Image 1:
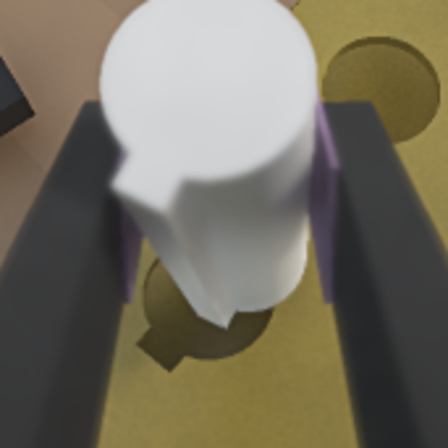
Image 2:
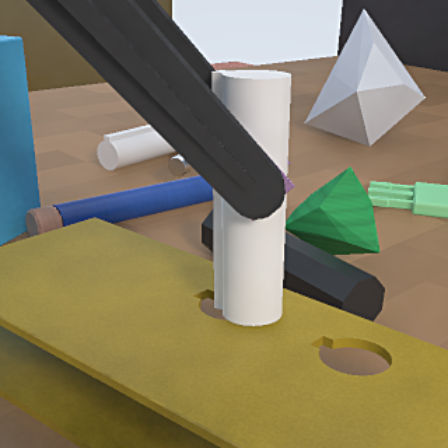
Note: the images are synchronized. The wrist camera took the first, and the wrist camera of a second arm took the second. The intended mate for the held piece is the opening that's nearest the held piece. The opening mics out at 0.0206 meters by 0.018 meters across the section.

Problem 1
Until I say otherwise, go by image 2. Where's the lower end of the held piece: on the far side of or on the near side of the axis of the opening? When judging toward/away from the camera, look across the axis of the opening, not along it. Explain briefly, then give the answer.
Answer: Tip at (252, 312), opening at (231, 305)
Gap along the axis ≈ 0.6 mm
Pushed straight in, it lands at (252, 314)
Its miss has a component of 8.7 px to the near side
Scale that way ≈ 1.67 px/mm
Offset = 8.7 / 1.67 = 5.2 mm
Answer: near side
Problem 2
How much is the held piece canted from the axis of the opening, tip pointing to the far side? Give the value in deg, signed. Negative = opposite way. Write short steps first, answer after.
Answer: Tip at (252, 312)
50 mm back along its center line: (255, 120)
If it were straight, that would be at (261, 122)
The difference has a component of 1.7 px to the far side
At about 0.96 px/mm, that's 1.7 / 0.96 = 1.8 mm
Its top leans asin(1.8 / 50) = 2° that way, so its tip points to the near side
Answer: -2
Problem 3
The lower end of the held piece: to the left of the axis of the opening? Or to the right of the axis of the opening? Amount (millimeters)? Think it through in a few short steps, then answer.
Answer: Tip at (252, 312), opening at (231, 305)
Gap along the axis ≈ 0.6 mm
Pushed straight in, it lands at (252, 314)
Its miss has a component of 20.9 px right
Scale that way ≈ 3.68 px/mm
Offset = 20.9 / 3.68 = 5.7 mm
Answer: right, 5.7 mm
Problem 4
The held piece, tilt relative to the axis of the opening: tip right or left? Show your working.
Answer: Tip at (252, 312)
50 mm back along its center line: (255, 120)
If it were straight, that would be at (261, 122)
The difference has a component of 6.0 px left
At about 4.27 px/mm, that's 6.0 / 4.27 = 1.4 mm
Its top leans asin(1.4 / 50) = 2° that way, so its tip points right
Answer: right
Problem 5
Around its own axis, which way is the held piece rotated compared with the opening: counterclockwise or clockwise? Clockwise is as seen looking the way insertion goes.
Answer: counterclockwise
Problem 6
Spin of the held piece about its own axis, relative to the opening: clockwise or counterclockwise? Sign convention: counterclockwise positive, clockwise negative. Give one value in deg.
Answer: 12
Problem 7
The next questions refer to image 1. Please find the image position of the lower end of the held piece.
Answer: (247, 255)
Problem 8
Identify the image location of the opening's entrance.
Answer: (208, 295)
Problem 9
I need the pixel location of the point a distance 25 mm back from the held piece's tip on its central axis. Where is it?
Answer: (236, 206)
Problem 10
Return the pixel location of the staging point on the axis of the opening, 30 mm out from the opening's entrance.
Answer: (193, 238)
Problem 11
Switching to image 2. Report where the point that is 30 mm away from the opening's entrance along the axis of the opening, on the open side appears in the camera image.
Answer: (235, 199)
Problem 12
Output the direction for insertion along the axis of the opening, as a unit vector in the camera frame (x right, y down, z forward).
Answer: [-0.04, 0.86, 0.50]
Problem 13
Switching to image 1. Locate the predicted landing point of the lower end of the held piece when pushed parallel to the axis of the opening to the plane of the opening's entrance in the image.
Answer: (247, 256)
